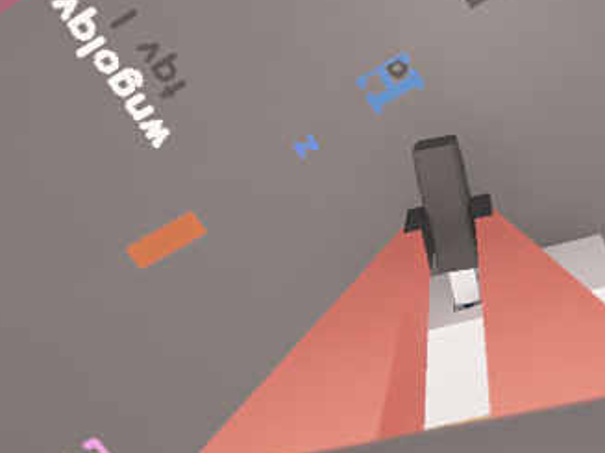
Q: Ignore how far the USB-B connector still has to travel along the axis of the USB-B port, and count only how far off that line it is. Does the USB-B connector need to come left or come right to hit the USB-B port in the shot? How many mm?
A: Left, 0.9 mm
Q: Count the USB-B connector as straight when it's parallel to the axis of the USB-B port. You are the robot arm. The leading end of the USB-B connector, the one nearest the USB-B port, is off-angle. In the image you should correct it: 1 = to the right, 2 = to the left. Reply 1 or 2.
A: 1
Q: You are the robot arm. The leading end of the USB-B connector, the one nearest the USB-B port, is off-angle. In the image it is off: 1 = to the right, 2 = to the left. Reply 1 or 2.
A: 2
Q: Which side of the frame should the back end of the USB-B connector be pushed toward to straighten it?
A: Left
